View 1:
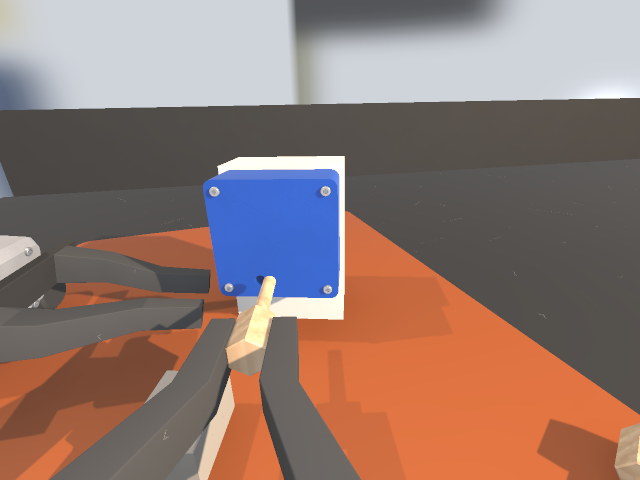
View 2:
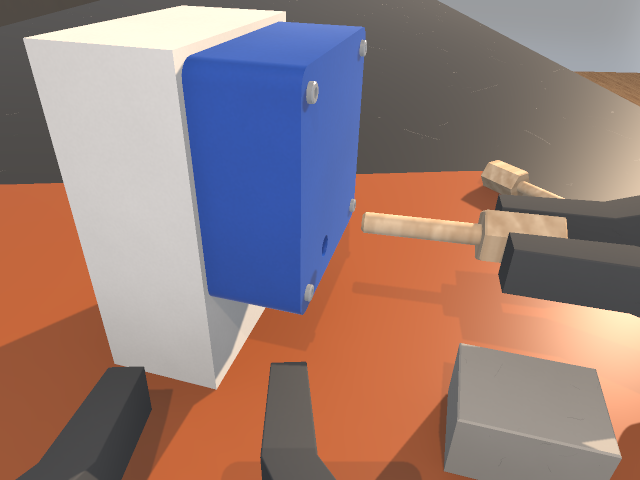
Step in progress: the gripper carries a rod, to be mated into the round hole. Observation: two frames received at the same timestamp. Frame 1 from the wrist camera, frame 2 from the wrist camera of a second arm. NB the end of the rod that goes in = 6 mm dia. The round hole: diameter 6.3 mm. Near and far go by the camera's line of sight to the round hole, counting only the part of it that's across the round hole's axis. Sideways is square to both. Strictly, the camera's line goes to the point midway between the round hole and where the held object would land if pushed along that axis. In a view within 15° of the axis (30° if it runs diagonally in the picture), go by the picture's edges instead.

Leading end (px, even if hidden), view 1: (269, 280)
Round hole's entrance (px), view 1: (260, 281)
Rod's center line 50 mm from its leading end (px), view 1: (249, 352)
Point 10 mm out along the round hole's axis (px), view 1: (255, 291)
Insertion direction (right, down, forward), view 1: [0.07, -0.37, 0.92]
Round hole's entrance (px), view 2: (324, 245)
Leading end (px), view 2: (362, 222)
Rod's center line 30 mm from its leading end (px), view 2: (470, 233)
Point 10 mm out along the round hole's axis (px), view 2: (359, 251)
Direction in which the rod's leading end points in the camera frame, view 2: [-0.98, -0.12, 0.15]
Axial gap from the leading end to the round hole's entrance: 8.9 mm
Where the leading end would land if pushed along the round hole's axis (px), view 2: (332, 217)
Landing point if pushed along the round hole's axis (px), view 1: (273, 271)
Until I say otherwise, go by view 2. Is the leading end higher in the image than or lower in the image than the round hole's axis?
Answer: Higher
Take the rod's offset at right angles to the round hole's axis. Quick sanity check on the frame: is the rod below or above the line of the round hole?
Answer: Above
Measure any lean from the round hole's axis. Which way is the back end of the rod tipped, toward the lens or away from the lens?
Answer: Away from the lens
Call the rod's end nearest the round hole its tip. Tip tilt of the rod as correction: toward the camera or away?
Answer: As correction, the tip should be tilted 4.3° away from the camera.
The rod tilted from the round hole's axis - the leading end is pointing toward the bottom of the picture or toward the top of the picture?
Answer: Down
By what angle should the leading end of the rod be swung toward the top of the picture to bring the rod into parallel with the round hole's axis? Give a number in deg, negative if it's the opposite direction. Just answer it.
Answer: 2.8
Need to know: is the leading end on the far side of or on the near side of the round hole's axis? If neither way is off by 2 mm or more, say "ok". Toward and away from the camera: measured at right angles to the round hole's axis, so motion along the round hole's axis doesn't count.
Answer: Far side
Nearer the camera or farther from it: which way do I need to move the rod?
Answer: Nearer the camera.
